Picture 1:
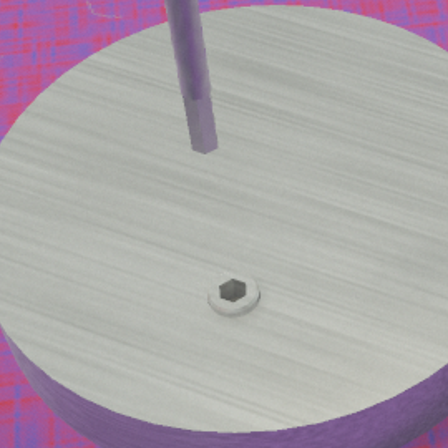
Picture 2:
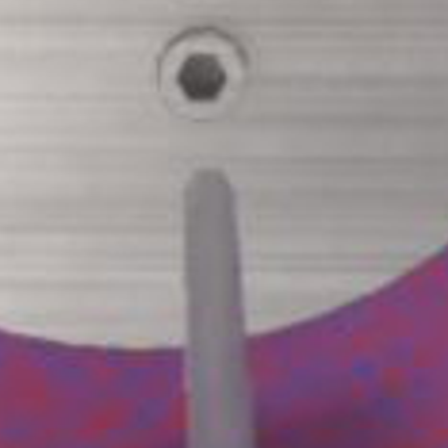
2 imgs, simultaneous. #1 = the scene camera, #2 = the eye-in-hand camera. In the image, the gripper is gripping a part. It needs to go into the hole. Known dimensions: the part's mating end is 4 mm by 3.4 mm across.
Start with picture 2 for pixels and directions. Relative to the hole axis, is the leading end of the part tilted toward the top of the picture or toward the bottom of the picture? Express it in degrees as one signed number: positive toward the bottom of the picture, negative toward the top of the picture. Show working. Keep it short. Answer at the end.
Leading end at [208, 190]
50 mm back along its center line: [219, 414]
If it were straight, that would be at [206, 443]
The difference has a component of 28.4 px toward the top of the picture
At about 15.44 px/mm, that's 28.4 / 15.44 = 1.8 mm
Its rear end leans asin(1.8 / 50) = 2° that way, so its leading end points toward the bottom of the picture
Answer: 2
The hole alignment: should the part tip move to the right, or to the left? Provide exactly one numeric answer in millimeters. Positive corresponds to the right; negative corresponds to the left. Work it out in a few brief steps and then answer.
Leading end at [208, 190], hole at [201, 77]
Gap along the axis ≈ 32.5 mm
Pushed straight in, it lands at [209, 77]
Its miss has a component of 7.6 px to the right
Scale that way ≈ 11.29 px/mm
Offset = 7.6 / 11.29 = 0.7 mm
Answer: -0.7
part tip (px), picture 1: [205, 145]
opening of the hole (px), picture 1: [232, 290]
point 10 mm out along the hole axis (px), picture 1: [223, 249]
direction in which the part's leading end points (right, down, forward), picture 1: [-0.04, 0.58, 0.82]
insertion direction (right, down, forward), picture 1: [-0.01, 0.55, 0.83]
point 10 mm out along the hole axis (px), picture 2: [201, 109]
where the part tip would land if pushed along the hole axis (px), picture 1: [236, 291]
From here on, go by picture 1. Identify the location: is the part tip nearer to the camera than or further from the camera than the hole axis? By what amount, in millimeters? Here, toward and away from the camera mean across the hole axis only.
0.4 mm nearer
